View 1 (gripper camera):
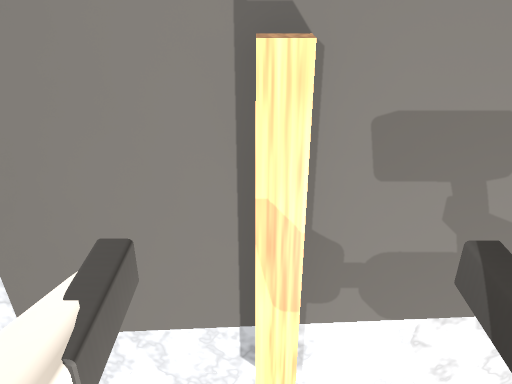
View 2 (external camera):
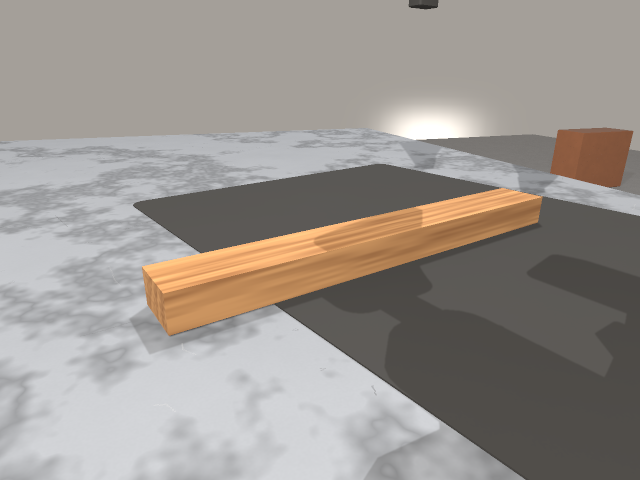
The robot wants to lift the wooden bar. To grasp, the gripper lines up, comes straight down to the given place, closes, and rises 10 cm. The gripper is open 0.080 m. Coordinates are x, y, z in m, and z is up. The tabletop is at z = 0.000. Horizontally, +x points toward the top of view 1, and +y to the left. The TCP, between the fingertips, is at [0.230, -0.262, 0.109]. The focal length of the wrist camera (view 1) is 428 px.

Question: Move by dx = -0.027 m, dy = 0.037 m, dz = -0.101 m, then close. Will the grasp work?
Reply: No
